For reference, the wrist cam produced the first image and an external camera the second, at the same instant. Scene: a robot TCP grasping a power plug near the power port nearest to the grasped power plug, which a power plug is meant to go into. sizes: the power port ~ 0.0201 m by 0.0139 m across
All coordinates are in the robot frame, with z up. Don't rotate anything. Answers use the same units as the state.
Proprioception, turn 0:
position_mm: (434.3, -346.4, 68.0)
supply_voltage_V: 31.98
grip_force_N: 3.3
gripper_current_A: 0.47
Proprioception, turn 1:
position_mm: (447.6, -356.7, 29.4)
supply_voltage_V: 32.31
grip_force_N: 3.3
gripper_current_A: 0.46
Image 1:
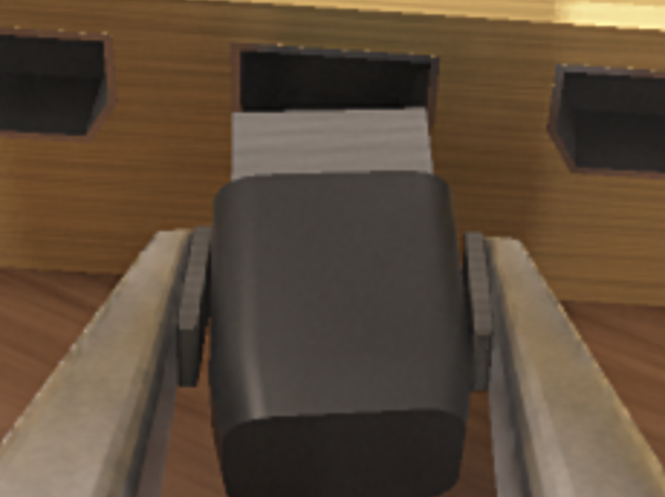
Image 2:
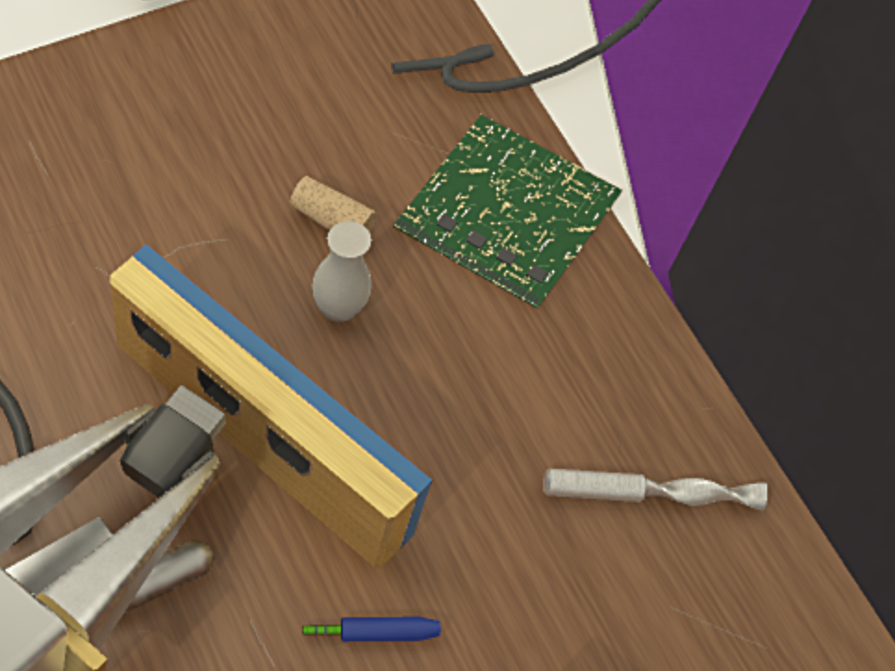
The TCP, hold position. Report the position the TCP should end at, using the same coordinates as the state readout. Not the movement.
(447.6, -356.7, 29.4)

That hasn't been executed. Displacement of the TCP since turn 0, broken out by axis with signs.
(13.3, -10.3, -38.6)

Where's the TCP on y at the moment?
-356.7 mm
